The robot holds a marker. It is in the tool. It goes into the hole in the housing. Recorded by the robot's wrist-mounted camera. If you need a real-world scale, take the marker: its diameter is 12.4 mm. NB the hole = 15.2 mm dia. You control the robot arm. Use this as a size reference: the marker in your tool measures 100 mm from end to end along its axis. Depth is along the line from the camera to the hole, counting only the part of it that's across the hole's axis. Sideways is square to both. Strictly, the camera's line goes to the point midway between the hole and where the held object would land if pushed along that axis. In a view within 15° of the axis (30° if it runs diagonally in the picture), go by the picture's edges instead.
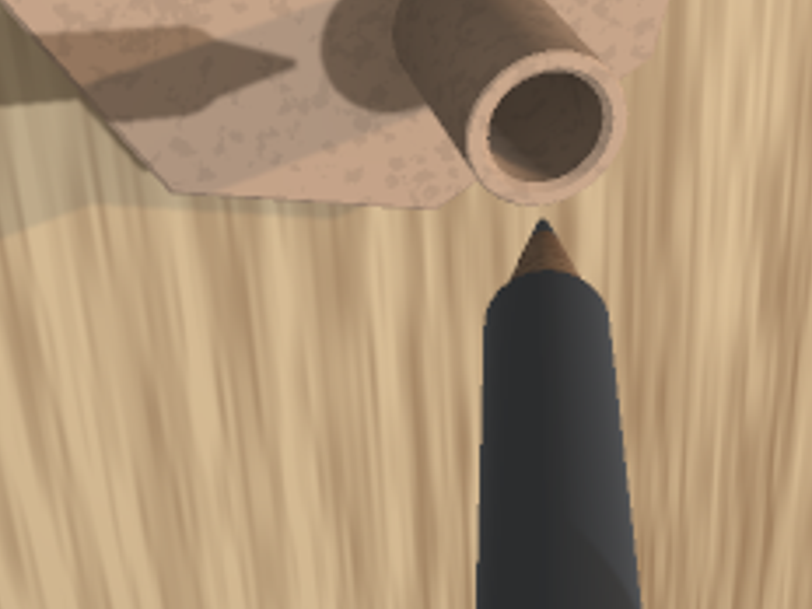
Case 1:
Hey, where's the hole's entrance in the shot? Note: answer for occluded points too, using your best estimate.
[548, 131]
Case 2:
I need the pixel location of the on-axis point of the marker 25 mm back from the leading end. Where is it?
[547, 337]
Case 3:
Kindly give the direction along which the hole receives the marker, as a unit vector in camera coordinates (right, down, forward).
[-0.31, -0.45, 0.84]
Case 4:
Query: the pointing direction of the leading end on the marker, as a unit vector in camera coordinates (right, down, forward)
[0.01, -0.41, 0.91]
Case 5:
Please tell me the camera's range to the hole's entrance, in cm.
19.8 cm
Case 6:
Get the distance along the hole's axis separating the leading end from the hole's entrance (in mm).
20.3
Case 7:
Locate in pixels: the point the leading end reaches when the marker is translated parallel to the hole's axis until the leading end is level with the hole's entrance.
[486, 142]
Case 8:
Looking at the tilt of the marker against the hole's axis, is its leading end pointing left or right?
right
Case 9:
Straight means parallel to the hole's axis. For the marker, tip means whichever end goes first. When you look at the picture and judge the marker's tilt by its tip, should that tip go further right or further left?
The tip should go further left.
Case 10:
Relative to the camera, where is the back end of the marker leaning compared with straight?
Toward the camera
